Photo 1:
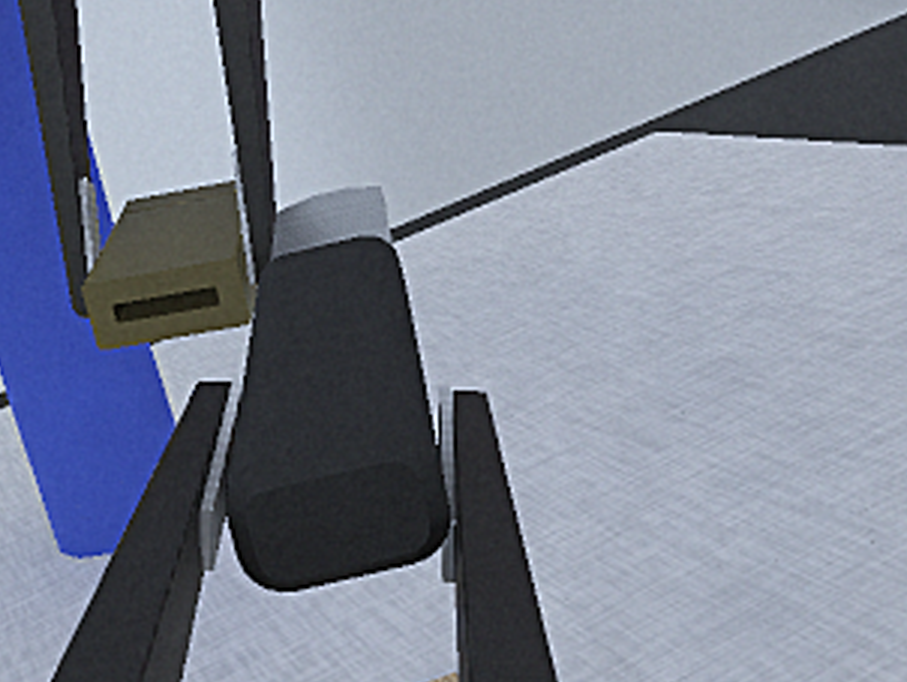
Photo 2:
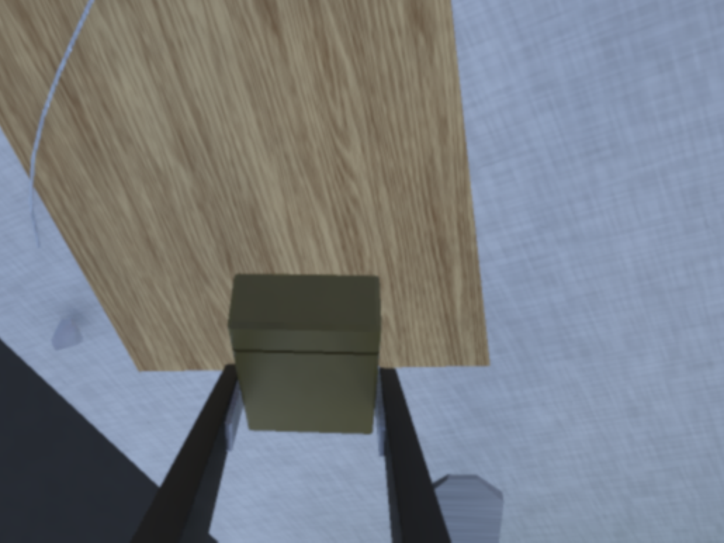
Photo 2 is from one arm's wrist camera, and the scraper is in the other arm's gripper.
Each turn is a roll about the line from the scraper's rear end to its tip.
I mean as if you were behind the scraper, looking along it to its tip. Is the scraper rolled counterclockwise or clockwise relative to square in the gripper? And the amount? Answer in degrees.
Counterclockwise, 15°
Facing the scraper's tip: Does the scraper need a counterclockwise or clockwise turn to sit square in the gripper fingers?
Counterclockwise
